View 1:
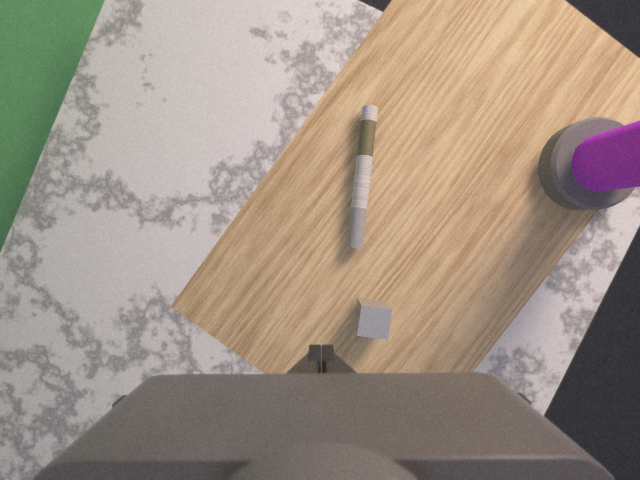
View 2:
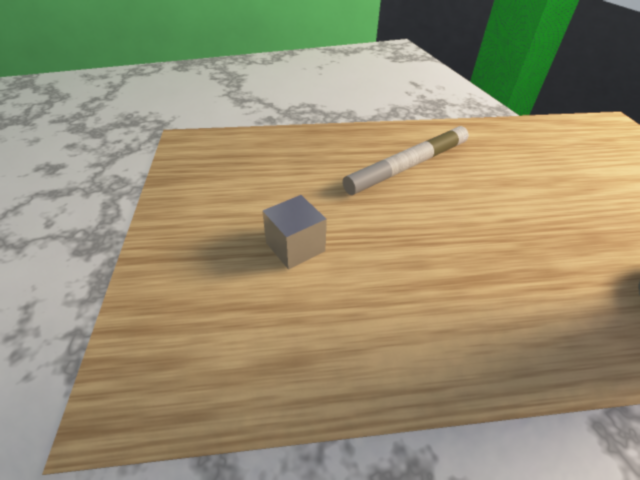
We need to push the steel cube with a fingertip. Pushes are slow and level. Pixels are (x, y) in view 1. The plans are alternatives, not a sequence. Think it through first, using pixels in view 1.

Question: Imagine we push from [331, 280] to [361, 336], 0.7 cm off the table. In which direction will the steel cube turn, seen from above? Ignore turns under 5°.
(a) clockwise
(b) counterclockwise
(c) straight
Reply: Center of mass: [372, 317]
Looking along the push, its line passes 1.9 cm right of the center of mass.
Pushing on the right turns it counterclockwise.
Answer: b

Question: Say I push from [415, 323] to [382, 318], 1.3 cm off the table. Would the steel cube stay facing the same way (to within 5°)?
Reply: Center of mass: [372, 317]
The line of the push goes through the center of mass.
That leaves almost no lever to turn it.
Answer: Yes.

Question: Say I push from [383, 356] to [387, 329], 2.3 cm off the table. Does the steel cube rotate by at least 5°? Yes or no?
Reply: Center of mass: [372, 317]
Looking along the push, its line passes 1.5 cm right of the center of mass.
Pushing on the right turns it counterclockwise.
Answer: Yes

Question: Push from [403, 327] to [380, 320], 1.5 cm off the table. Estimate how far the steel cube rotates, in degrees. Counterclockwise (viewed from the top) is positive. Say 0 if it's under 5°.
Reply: Center of mass: [372, 317]
The line of the push goes through the center of mass.
That leaves almost no lever to turn it.
Answer: 0
